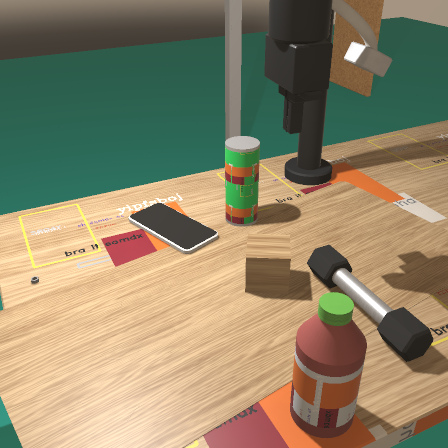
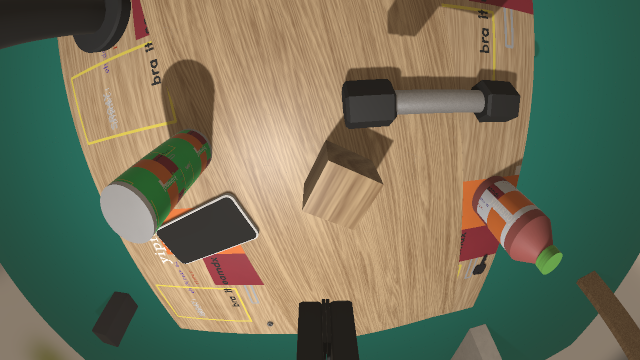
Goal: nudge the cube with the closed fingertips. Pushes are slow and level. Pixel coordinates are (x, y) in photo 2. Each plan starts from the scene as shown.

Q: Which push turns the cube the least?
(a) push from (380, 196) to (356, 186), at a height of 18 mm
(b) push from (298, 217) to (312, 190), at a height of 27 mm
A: (a)

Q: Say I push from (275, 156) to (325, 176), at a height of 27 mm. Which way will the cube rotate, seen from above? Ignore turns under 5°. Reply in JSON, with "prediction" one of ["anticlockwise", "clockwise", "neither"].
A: {"prediction": "neither"}
